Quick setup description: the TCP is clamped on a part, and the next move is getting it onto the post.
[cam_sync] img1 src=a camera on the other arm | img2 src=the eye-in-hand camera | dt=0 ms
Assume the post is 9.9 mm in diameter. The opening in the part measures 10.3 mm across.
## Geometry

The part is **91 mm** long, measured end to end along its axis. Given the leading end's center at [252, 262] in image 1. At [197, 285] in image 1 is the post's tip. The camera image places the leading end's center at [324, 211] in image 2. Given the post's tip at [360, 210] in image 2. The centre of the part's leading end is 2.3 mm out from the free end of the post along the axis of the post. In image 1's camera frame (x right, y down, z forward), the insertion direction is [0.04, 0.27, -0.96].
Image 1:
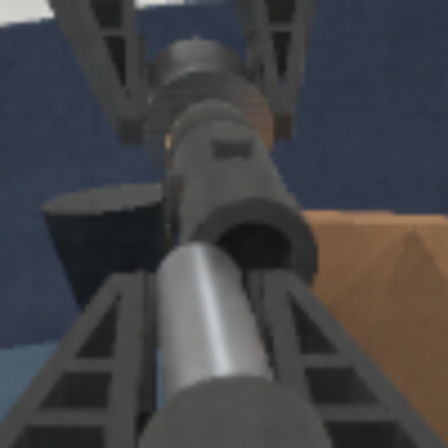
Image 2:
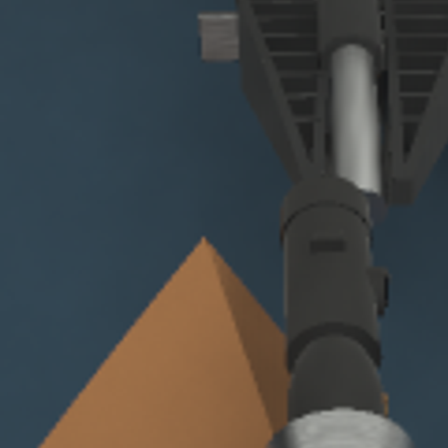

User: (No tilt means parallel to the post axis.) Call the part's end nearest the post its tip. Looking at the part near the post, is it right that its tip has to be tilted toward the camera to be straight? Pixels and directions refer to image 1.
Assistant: Yes
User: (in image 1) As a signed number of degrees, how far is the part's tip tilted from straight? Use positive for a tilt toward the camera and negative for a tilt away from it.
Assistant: -6°
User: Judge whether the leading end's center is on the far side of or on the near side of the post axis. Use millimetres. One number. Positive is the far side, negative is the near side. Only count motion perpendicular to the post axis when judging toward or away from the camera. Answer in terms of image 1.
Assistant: 0
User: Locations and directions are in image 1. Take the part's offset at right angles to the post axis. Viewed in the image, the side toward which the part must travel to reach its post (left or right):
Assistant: Left
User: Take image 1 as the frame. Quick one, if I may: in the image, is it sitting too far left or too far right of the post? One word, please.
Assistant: right
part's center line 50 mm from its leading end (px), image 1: [215, 152]
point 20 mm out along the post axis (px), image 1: [190, 245]
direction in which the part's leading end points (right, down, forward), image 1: [0.06, 0.37, -0.93]
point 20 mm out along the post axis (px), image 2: [365, 284]
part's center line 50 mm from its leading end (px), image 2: [335, 400]
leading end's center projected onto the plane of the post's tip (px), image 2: [324, 203]
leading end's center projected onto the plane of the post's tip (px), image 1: [254, 267]
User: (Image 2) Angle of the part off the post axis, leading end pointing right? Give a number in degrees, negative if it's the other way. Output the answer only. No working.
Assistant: -1
